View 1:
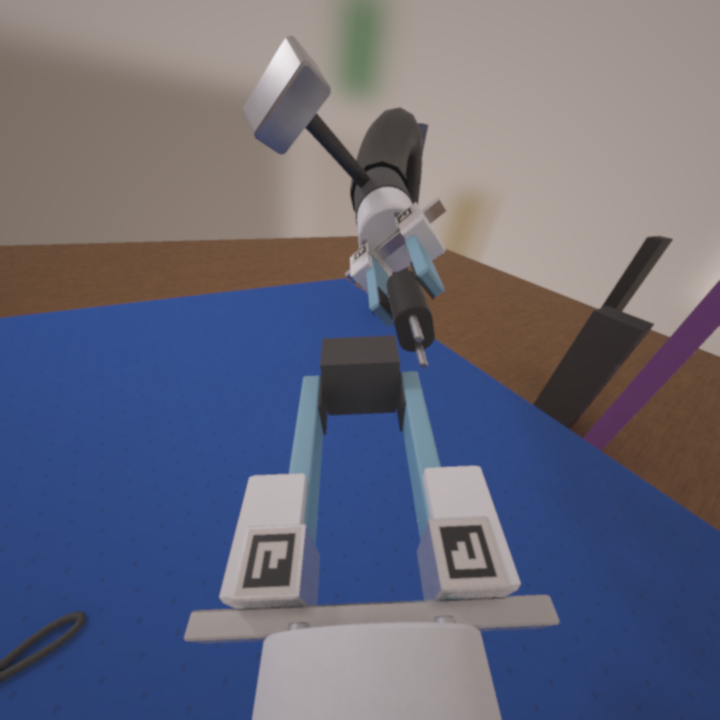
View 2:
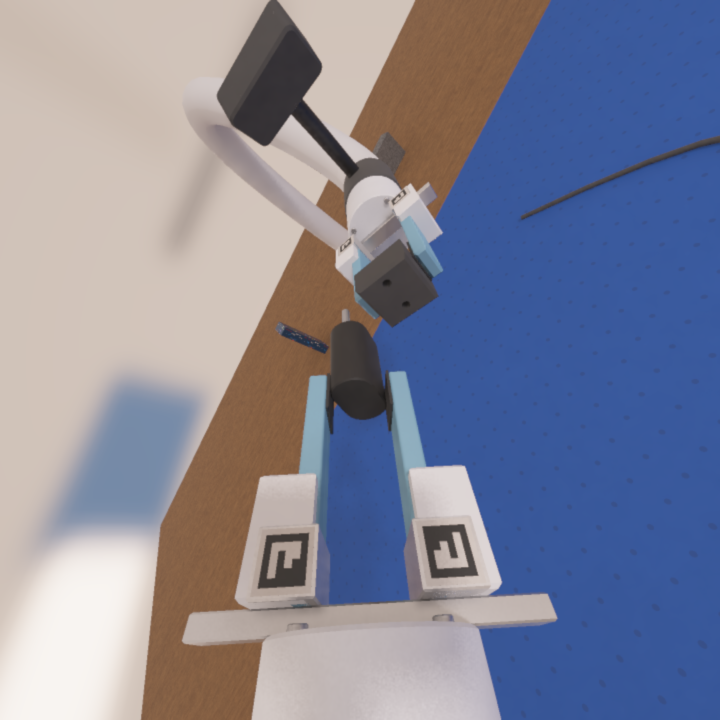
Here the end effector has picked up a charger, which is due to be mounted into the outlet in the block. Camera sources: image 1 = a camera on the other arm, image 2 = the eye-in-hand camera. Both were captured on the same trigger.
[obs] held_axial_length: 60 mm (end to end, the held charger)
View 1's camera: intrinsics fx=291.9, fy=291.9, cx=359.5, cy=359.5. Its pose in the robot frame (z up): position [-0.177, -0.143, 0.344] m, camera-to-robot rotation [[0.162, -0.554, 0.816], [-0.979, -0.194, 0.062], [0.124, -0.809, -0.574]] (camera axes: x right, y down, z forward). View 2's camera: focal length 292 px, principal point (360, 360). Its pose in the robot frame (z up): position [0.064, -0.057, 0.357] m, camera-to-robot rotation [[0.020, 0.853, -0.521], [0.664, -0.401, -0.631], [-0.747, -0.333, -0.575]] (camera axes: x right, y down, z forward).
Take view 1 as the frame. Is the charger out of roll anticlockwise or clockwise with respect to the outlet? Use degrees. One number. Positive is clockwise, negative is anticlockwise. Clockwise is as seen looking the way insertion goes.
14
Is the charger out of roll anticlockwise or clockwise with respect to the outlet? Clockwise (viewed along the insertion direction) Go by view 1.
clockwise
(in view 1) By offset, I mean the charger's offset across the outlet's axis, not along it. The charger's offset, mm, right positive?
31.5 mm
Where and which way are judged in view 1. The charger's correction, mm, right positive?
-31.5 mm
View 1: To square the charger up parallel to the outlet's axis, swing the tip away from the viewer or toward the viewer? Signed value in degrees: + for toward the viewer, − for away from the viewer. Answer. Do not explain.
0
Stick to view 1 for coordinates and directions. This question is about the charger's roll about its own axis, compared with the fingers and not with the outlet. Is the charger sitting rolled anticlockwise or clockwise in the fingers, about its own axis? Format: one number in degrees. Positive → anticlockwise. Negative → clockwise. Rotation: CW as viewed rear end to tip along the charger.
25
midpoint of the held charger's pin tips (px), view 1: (421, 353)
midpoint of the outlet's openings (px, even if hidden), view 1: (360, 359)
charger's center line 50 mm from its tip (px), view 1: (406, 300)
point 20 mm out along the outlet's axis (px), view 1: (359, 335)
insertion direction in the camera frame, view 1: [0.03, 0.69, -0.73]
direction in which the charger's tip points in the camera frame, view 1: [0.04, 0.68, -0.73]
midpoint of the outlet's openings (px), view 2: (396, 294)
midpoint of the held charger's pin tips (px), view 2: (352, 322)
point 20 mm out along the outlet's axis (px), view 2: (402, 315)
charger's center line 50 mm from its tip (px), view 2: (358, 384)
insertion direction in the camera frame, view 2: [-0.06, -0.70, 0.71]
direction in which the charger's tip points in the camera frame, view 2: [-0.07, -0.69, 0.72]
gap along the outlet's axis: 0.5 mm
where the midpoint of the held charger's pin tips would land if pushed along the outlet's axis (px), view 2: (352, 322)
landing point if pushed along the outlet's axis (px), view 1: (422, 353)
